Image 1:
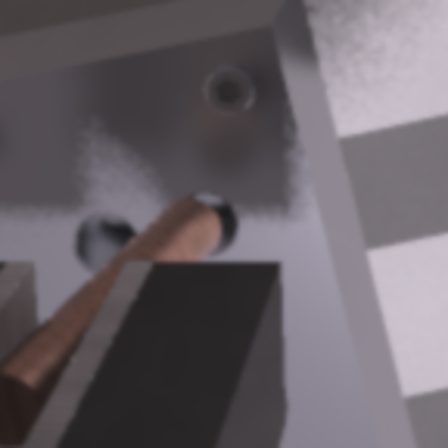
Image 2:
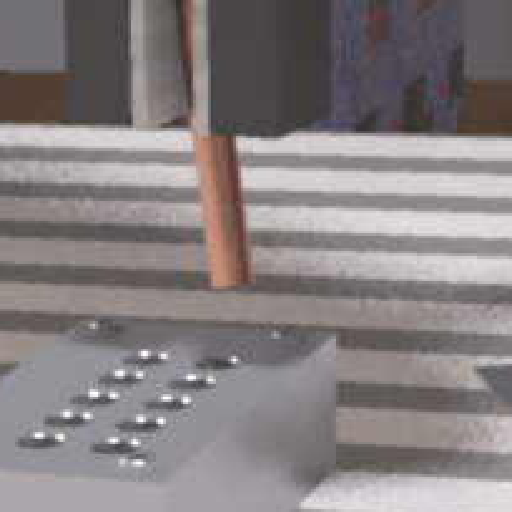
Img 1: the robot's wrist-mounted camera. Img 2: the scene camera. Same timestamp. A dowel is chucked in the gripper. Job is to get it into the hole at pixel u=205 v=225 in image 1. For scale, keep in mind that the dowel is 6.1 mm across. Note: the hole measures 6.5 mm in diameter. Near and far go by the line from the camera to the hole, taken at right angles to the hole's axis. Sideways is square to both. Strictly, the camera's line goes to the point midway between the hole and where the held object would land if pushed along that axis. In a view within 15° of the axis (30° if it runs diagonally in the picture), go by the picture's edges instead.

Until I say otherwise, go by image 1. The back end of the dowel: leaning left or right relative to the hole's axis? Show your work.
Tip at (190, 227)
30 mm back along its center line: (67, 350)
If it were straight, that would be at (122, 363)
The difference has a component of 55.9 px left
At about 12.34 px/mm, that's 55.9 / 12.34 = 4.5 mm
Its back end leans asin(4.5 / 30) = 9° that way, so its tip points right
Answer: left
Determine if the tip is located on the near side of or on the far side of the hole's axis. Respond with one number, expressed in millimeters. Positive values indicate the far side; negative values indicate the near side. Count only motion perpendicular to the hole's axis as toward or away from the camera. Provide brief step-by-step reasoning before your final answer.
Image 1: tip at (190, 227), hole at (205, 225)
Image 2: tip at (232, 283), hole at (215, 363)
Let g be the gap along the axis, d the offset away from image 1's camera, and s the offset to the right in image 1
s ≈ -1.2 mm
In image 1 it looks 0.8 mm out along the axis: 0.4 g + 0.92 d + 0.01 s = 0.8
In image 2 it looks 11.3 mm out along the axis: 0.96 g - 0.14 d - 0.22 s = 11.3
Solving: g = 10.9 mm, d = -3.9 mm
Answer: -3.9
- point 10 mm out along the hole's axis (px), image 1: (187, 262)
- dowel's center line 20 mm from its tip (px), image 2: (214, 143)
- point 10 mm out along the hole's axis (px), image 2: (214, 295)
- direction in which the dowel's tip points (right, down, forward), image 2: [0.16, 0.96, 0.24]
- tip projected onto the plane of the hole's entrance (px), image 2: (233, 357)
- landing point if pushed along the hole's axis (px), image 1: (209, 188)
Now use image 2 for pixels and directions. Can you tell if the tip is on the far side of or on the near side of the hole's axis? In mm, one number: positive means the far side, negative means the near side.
3.1
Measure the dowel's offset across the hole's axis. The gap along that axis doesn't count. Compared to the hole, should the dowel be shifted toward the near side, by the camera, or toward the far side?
Toward the near side, 3.1 mm.
